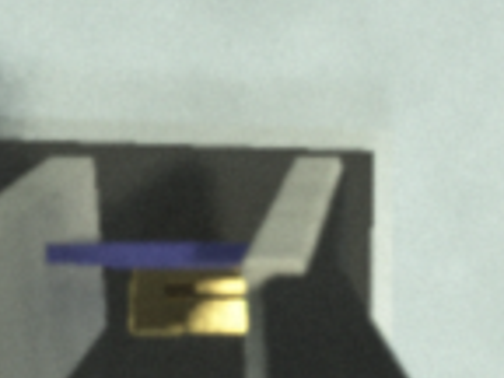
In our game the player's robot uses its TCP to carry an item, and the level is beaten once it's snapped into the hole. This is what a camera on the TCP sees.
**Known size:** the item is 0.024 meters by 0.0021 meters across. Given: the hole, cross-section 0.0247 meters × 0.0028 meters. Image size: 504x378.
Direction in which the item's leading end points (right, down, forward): [0.00, 0.18, 0.98]
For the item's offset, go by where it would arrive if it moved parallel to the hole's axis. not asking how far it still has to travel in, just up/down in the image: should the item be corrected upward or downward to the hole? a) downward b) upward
a
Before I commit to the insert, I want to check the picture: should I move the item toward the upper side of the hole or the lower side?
Move it toward the lower side in the picture.
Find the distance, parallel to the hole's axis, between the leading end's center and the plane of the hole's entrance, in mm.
Unclear from nearly end-on: roughly 20 to 39 mm. A side view would settle it.
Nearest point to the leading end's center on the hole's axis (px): [258, 297]
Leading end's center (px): [224, 260]
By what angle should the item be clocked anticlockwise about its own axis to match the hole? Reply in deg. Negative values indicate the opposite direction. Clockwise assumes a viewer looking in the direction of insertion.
0
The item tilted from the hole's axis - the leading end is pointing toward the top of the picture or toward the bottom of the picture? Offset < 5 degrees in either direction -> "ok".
ok
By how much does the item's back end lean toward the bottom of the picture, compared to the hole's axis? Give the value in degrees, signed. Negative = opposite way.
-1
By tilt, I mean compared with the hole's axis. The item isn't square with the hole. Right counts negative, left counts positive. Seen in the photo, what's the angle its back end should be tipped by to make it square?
-15°
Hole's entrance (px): [243, 290]
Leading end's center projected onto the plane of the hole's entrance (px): [215, 260]
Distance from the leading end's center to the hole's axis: 6.9 mm
